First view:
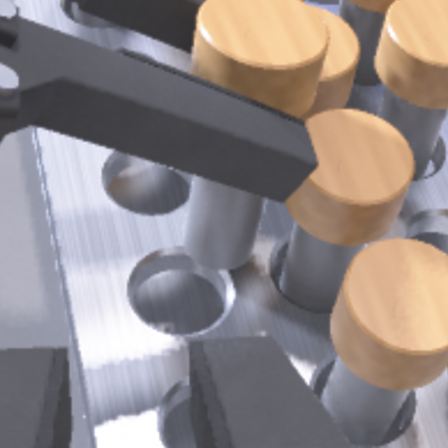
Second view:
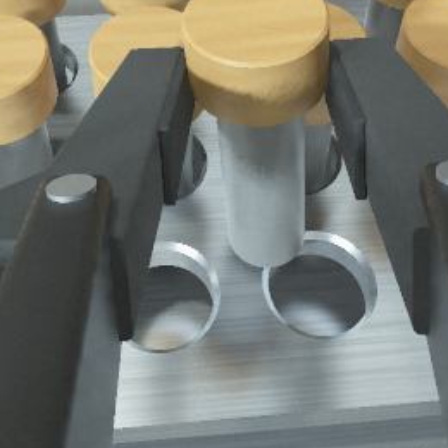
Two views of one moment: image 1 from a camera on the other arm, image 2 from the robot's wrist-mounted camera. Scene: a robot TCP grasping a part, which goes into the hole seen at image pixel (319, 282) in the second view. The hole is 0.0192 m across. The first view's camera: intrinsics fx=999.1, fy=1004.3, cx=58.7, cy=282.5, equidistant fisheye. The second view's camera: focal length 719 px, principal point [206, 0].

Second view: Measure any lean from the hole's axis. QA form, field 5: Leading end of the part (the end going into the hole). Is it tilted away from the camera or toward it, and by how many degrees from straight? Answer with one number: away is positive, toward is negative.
-3°
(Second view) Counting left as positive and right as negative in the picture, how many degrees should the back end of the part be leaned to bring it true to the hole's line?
-5°
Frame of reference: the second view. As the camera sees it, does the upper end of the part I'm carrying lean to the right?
No
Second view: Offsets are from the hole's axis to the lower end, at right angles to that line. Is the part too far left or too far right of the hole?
left
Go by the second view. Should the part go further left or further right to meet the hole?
right
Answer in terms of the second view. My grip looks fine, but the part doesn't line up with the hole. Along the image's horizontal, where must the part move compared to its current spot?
To the right of it.
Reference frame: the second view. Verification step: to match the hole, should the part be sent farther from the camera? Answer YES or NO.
NO
